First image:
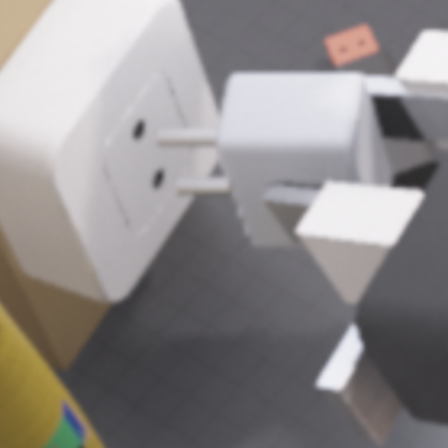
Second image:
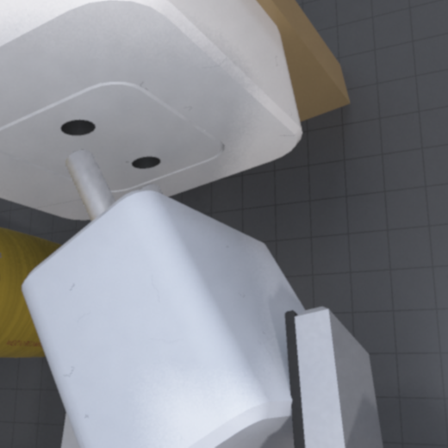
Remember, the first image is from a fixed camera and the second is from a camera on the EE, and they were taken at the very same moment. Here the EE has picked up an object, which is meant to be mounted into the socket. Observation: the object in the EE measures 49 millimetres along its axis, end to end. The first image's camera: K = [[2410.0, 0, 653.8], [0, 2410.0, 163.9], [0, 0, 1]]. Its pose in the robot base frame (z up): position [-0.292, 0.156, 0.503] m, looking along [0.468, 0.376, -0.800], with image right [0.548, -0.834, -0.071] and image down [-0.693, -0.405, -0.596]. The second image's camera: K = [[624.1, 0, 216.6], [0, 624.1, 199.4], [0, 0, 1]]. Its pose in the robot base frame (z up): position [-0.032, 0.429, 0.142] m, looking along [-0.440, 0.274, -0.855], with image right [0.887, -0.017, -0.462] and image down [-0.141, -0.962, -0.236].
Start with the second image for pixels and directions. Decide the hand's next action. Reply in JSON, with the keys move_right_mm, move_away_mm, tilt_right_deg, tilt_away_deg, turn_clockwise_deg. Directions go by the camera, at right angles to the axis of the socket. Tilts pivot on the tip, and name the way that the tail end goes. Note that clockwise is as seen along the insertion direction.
{"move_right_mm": 0.4, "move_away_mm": 0.0, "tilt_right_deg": -17, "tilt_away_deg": 13, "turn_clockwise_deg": 0}
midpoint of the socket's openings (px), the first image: [149, 154]
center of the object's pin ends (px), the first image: [166, 161]
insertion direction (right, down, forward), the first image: [-0.91, -0.29, 0.30]
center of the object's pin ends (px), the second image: [115, 174]
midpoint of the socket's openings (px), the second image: [114, 146]
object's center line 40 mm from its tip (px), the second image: [224, 393]
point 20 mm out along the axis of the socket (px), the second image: [127, 260]
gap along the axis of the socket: 5.2 mm
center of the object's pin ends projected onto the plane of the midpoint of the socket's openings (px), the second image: [112, 146]
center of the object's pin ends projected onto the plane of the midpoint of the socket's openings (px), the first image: [147, 155]
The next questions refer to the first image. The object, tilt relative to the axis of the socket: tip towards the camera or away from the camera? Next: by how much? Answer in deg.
towards, 9.7°
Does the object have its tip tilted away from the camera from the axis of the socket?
no
